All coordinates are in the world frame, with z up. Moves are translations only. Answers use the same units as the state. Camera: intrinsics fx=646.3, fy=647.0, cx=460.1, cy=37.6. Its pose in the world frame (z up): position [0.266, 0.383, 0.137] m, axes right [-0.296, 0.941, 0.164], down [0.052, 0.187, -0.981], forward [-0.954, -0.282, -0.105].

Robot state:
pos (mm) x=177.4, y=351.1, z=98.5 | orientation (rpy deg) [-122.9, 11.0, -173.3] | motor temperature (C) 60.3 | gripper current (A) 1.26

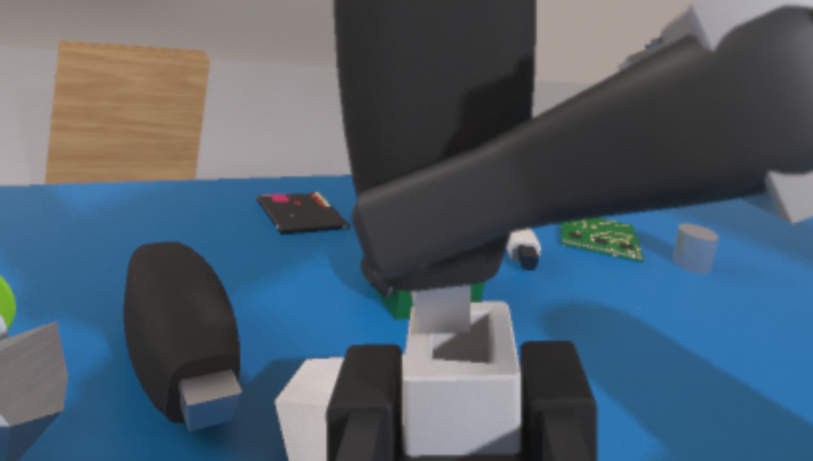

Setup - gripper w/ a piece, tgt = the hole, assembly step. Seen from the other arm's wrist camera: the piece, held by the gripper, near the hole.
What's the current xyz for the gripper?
x=177.4, y=351.1, z=98.5
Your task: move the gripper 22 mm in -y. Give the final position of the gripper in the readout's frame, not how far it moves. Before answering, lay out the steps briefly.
Now at x=177.4, y=351.1, z=98.5
Move by x=0.0, y=-22.0, z=0.0
x: 177.4 + 0.0 = 177.4
y: 351.1 - 22.0 = 329.1
z: 98.5 + 0.0 = 98.5
So: x=177.4, y=329.1, z=98.5
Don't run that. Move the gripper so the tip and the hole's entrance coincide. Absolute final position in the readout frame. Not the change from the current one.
x=178.0, y=355.5, z=95.8
